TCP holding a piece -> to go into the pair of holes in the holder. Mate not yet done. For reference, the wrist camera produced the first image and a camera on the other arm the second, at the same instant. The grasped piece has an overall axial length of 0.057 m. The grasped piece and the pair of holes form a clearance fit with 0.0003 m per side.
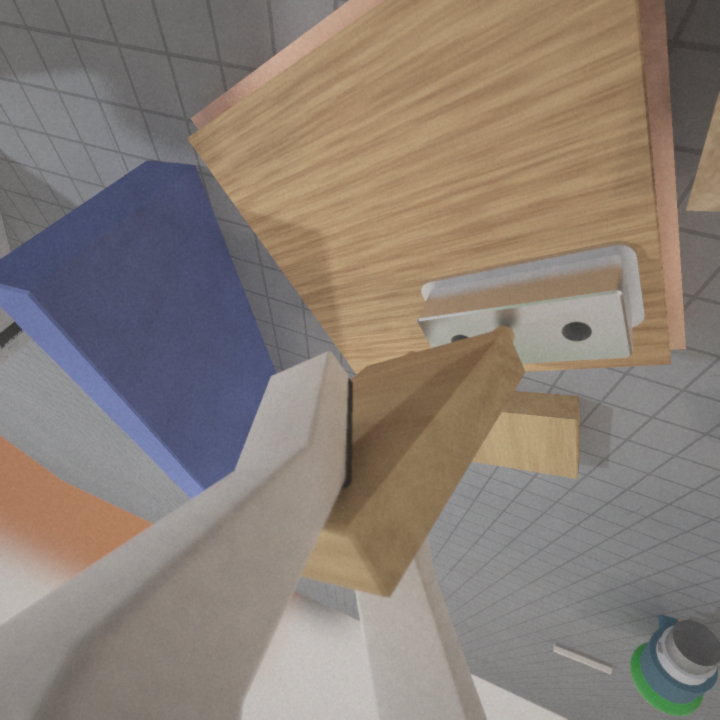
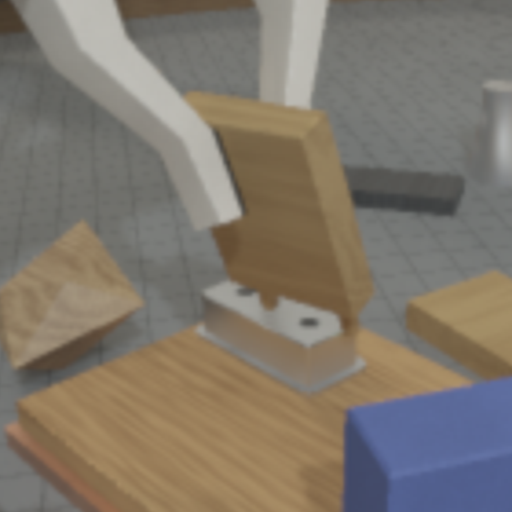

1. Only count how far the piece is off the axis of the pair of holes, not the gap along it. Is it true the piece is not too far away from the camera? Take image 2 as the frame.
Yes

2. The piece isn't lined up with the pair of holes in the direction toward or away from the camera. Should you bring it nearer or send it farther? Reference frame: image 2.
Farther

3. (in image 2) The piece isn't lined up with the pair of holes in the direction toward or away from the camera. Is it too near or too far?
Too near

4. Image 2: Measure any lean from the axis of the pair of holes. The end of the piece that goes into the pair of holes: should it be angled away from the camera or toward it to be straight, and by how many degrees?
Toward the camera, 16°

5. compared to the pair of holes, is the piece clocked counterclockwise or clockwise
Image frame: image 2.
counterclockwise

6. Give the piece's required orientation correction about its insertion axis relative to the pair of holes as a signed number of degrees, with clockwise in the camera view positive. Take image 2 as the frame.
11°

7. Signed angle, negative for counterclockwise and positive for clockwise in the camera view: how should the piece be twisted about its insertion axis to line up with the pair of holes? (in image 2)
11°

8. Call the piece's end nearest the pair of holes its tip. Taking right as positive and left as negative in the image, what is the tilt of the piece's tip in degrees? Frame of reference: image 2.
13°

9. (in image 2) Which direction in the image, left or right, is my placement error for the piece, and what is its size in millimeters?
Right, 7.8 mm

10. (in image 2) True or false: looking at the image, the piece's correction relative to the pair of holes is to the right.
False

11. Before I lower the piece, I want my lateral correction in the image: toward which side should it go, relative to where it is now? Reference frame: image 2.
The left.

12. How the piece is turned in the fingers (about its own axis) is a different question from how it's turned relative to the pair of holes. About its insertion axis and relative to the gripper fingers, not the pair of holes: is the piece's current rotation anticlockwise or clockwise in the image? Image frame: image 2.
anticlockwise

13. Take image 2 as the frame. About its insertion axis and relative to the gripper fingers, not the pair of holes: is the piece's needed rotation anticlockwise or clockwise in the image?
clockwise
